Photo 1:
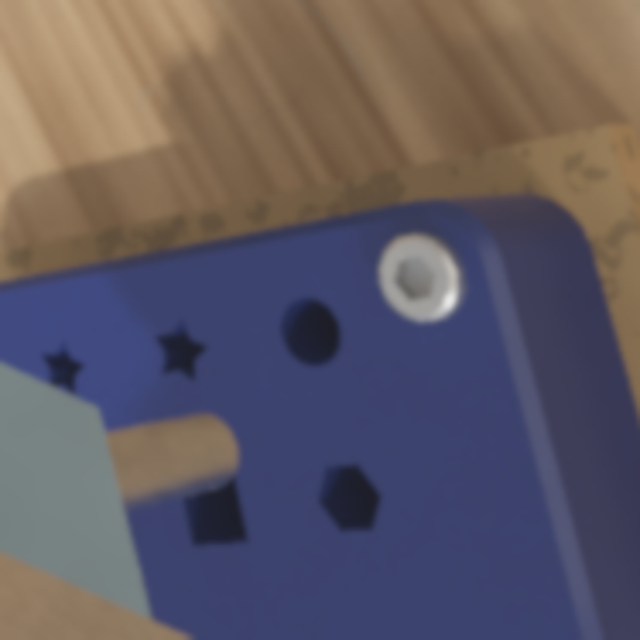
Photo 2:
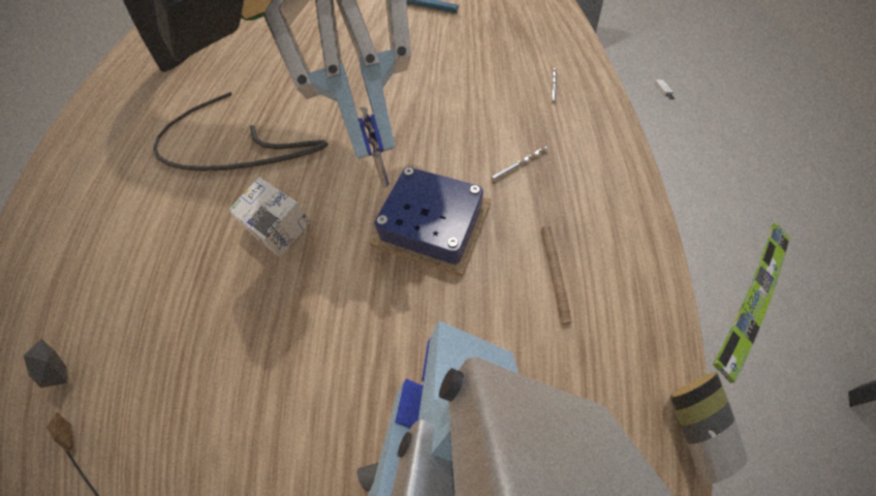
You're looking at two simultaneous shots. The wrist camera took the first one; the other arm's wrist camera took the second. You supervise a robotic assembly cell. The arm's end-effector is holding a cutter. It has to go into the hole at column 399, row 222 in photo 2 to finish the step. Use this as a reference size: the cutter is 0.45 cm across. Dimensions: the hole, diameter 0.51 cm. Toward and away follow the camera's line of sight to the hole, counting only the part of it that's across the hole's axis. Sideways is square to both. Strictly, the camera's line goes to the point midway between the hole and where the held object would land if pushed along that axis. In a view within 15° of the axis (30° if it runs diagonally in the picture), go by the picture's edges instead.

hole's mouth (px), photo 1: (310, 332)
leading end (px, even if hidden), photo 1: (209, 449)
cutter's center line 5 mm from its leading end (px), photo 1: (166, 459)
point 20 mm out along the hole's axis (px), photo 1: (164, 354)
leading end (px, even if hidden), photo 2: (385, 184)
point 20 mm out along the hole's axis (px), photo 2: (394, 203)
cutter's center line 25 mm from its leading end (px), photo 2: (376, 154)
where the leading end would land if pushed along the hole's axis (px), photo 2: (393, 211)
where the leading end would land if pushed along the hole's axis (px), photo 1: (414, 403)
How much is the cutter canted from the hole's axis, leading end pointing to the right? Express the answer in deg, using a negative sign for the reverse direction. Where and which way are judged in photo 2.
0
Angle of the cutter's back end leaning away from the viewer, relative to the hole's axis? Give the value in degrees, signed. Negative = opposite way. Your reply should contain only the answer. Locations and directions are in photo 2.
1
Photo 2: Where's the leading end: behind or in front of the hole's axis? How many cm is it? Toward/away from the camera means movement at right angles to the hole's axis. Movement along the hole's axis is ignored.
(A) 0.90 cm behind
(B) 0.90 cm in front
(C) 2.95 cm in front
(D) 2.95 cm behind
A
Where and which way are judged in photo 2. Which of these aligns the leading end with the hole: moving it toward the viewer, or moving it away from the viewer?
toward
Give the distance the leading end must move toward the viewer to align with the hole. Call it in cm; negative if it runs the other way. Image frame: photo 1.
-0.67
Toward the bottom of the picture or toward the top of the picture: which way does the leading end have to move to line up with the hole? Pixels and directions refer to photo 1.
up
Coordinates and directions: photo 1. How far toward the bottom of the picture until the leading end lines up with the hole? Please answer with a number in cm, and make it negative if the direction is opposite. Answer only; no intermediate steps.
-0.63
